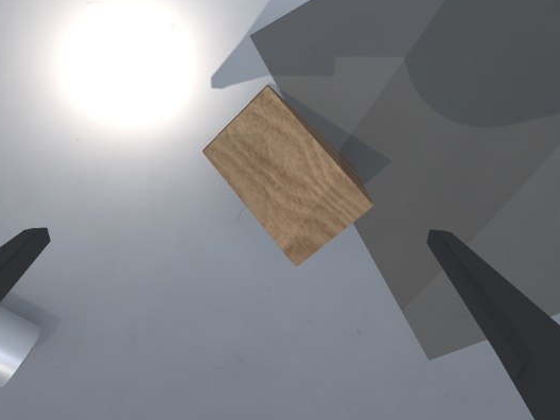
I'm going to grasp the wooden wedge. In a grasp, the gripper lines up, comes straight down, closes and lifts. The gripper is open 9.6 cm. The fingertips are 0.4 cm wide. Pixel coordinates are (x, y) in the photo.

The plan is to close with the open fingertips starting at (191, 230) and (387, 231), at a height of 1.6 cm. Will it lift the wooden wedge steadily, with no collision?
No.
